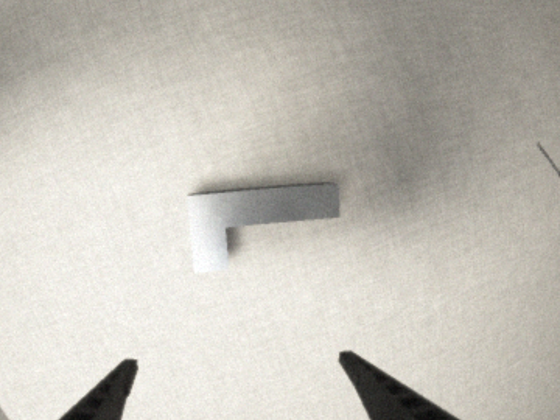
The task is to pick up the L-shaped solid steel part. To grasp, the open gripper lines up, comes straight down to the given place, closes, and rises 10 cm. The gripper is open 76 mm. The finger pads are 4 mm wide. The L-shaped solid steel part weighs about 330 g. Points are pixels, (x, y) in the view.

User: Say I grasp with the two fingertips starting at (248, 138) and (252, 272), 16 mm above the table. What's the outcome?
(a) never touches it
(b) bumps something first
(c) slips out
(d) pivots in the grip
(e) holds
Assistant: e
